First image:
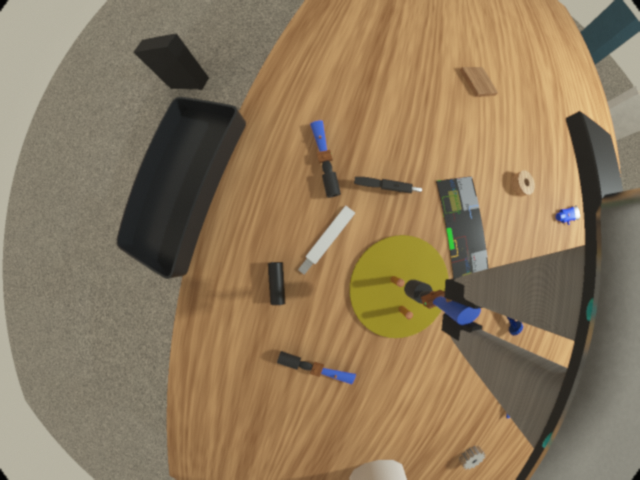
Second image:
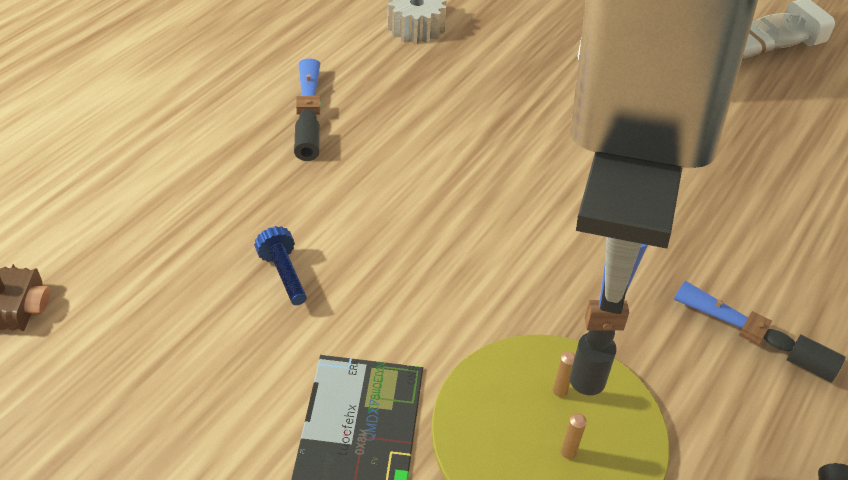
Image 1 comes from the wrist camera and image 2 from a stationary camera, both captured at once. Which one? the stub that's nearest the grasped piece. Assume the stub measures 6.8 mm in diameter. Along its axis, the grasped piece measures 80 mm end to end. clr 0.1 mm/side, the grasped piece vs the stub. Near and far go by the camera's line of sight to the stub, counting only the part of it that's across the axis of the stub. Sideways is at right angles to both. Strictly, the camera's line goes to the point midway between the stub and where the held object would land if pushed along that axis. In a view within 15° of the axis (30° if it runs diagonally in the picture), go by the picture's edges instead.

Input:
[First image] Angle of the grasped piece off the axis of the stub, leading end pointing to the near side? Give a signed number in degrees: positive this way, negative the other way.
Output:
0

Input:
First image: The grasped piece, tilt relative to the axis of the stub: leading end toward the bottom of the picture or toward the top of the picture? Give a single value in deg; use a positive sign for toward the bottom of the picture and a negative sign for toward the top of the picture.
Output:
1

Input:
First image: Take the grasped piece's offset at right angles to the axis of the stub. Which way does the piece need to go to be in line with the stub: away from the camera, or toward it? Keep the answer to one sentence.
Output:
It needs to go toward the camera.

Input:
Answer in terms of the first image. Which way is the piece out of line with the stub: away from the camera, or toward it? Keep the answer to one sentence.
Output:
It is out of line away from the camera.
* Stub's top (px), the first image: [401, 283]
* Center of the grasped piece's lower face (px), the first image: [412, 288]
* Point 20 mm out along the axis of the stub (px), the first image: [408, 287]
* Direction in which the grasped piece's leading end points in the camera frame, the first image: [0.04, 0.04, 1.00]
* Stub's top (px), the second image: [579, 418]
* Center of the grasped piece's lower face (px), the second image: [587, 380]
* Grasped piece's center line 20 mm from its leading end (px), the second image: [596, 349]
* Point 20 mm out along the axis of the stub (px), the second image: [587, 391]
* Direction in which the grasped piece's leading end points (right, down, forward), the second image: [-0.03, 0.67, 0.75]
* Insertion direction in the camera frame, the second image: [-0.05, 0.67, 0.74]
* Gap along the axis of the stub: 27 mm
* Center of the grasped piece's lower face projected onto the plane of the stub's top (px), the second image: [576, 417]
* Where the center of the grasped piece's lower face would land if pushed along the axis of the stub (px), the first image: [402, 283]
